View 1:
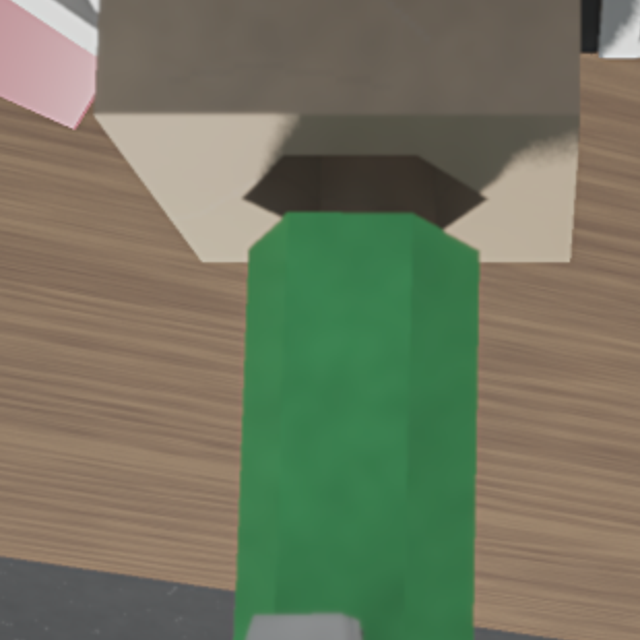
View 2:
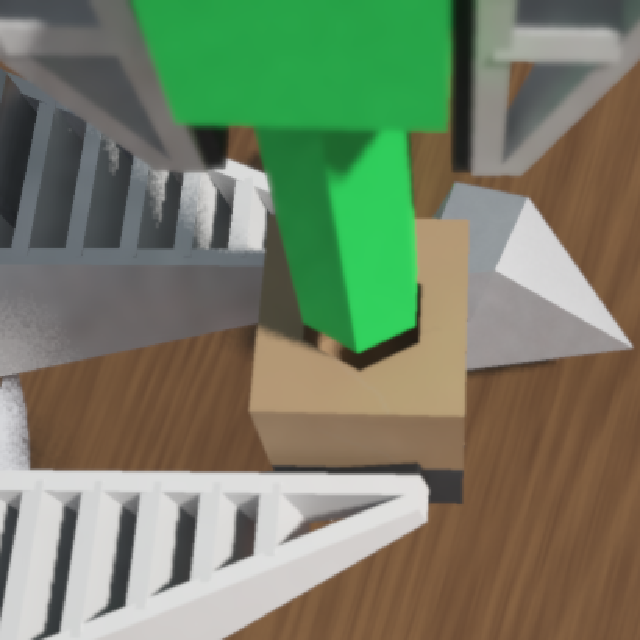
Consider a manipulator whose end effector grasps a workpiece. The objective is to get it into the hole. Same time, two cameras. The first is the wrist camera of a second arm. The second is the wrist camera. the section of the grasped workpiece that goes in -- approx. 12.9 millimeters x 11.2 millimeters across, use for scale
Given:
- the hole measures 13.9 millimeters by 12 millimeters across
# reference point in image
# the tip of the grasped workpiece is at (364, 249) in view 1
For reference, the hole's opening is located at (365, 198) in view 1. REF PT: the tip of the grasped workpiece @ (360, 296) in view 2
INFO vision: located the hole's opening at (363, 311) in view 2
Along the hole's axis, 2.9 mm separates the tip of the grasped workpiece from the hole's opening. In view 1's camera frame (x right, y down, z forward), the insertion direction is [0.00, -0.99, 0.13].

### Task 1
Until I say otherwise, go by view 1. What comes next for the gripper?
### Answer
It's lined up and straight, so push it straight in.

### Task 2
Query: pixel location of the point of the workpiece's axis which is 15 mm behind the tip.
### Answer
(357, 516)

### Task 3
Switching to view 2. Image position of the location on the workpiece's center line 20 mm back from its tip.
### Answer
(341, 163)

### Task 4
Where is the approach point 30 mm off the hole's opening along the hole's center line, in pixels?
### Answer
(330, 98)

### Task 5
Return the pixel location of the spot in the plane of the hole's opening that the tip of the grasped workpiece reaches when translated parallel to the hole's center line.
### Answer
(363, 312)

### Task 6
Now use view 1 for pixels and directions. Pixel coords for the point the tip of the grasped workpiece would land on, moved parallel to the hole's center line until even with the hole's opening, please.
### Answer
(364, 198)
